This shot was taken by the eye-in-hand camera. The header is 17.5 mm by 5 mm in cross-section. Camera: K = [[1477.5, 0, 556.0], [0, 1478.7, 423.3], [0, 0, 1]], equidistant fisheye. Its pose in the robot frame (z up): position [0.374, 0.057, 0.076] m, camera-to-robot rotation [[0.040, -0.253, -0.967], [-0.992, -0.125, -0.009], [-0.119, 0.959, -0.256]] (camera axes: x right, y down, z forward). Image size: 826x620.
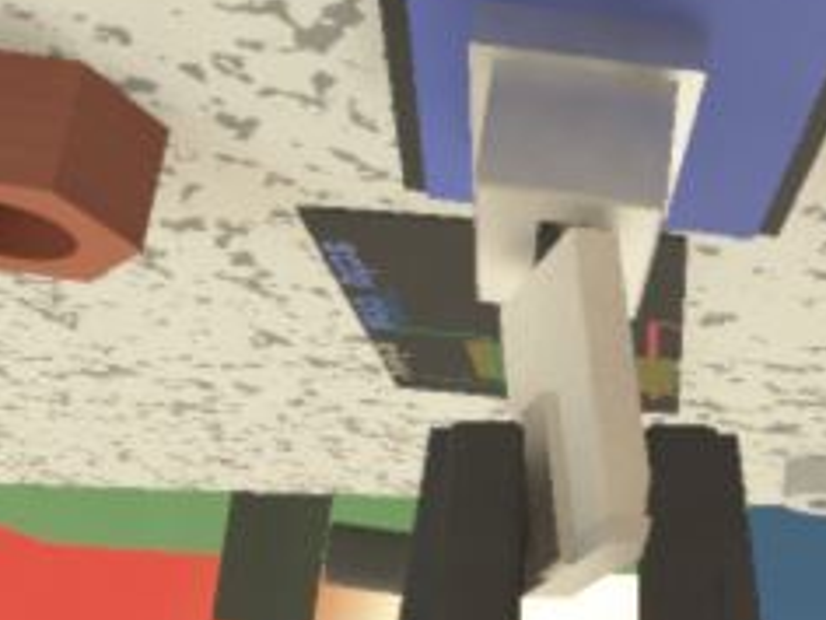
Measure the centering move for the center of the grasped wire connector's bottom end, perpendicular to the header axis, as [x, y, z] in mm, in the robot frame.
[-1.8, -0.4, 0.0]

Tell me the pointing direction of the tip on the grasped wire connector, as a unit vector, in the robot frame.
[-0.09, 0.22, -0.97]

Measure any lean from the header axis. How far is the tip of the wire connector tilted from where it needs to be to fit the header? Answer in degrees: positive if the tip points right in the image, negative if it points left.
-12°

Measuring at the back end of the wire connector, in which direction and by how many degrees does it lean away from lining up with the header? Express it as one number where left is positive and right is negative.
-12°

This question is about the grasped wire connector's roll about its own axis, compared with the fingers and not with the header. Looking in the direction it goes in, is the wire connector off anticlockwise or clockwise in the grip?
clockwise

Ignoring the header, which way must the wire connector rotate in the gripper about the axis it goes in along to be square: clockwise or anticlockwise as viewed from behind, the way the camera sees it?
anticlockwise

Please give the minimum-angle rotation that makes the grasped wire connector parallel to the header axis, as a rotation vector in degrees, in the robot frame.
[-12, -5, 0]

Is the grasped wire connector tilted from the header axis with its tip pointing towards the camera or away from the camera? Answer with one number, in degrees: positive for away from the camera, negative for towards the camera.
+5

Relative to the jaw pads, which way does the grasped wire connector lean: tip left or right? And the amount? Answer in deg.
7° left

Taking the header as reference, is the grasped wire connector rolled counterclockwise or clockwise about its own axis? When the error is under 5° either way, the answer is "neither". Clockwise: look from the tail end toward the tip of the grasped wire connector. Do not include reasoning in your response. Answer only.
clockwise

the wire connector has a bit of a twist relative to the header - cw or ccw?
cw

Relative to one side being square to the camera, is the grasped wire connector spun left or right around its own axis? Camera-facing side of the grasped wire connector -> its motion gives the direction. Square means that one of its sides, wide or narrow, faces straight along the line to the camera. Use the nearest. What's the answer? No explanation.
right

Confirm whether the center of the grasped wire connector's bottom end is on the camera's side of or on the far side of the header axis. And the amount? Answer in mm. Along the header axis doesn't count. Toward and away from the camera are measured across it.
1.7 mm to the camera's side

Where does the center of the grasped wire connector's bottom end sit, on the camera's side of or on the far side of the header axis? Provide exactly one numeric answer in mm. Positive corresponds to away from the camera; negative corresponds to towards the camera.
-1.7
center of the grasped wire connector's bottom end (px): (555, 270)
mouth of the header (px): (562, 260)
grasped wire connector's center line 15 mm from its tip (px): (573, 429)
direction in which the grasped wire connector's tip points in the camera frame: [-0.10, -0.94, 0.33]
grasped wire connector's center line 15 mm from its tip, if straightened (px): (535, 433)
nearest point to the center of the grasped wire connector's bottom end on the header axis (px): (559, 277)
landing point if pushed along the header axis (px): (558, 252)
